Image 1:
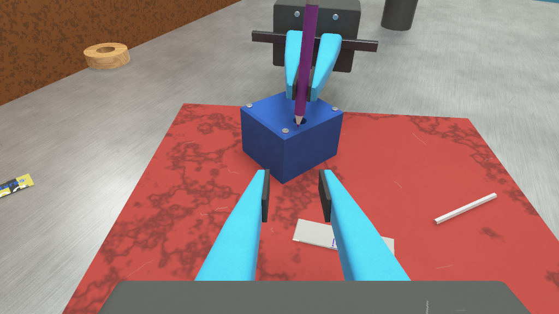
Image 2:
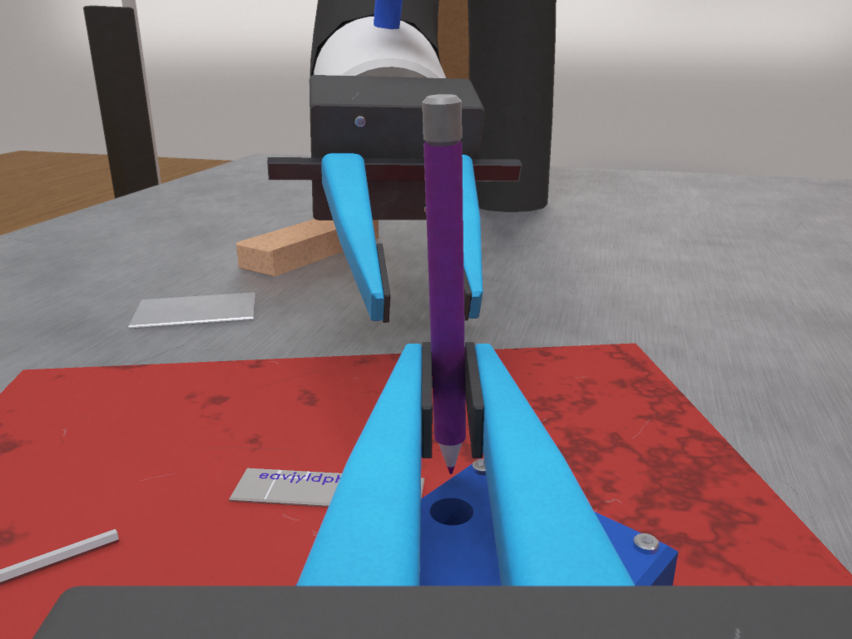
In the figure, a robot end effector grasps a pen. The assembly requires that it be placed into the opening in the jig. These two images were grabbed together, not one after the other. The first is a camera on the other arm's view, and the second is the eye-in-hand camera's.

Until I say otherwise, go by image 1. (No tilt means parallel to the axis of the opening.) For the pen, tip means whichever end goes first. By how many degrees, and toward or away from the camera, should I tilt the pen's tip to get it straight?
3 degrees, away from the camera.

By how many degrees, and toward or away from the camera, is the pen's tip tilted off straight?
3 degrees, toward the camera.

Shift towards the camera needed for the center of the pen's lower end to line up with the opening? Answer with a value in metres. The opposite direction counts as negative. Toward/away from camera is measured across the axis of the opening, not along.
-0.013

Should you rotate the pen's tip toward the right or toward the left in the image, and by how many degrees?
Toward the right, 2°

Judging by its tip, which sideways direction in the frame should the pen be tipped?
Right

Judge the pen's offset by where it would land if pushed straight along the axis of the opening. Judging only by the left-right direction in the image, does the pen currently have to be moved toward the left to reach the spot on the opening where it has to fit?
No
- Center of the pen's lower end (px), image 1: [297, 127]
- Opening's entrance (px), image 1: [299, 120]
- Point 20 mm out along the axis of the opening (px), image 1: [301, 97]
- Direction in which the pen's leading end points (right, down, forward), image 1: [-0.08, 0.80, 0.59]
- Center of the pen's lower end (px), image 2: [451, 473]
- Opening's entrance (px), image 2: [451, 511]
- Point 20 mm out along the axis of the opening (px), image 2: [452, 439]
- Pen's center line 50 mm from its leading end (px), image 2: [446, 293]
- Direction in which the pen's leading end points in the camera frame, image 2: [0.03, 0.90, 0.43]
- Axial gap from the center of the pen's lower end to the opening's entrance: 0.002 m
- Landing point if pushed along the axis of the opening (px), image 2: [450, 480]
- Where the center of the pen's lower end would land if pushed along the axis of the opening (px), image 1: [297, 129]

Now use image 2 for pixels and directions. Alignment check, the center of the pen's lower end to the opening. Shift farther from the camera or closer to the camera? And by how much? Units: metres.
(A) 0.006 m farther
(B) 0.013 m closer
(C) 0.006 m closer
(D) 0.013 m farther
B

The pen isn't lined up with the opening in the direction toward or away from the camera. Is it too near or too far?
Too far
